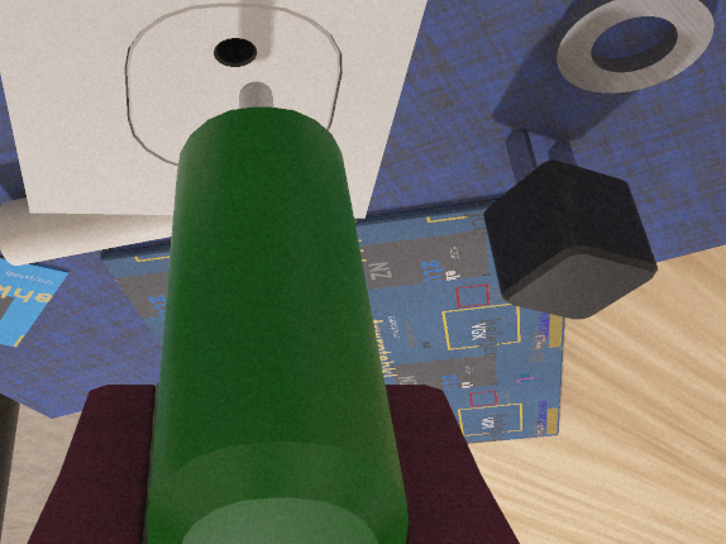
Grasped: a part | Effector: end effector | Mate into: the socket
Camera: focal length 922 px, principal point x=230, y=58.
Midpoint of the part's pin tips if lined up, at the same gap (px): x=232, y=158
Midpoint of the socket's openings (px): x=232, y=96
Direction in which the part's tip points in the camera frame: [0.00, -0.48, 0.88]
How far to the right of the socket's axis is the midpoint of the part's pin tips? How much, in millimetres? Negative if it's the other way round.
3.0
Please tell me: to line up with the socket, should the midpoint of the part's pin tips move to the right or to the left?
Left
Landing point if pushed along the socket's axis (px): x=252, y=92
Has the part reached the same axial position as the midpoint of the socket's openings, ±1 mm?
No
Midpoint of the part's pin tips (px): x=254, y=153
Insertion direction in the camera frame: [-0.01, -0.74, 0.67]
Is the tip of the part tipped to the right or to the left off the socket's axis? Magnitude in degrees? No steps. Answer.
0°
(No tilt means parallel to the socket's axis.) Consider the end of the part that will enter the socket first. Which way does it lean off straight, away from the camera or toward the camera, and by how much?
Away from the camera, 19°
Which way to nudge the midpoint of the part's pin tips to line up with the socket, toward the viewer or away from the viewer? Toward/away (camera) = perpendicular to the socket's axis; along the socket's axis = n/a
Away
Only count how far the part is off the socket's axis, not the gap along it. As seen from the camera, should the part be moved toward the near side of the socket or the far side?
far
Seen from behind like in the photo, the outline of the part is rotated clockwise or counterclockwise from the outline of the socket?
counterclockwise
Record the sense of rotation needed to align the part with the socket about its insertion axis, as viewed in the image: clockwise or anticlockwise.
clockwise
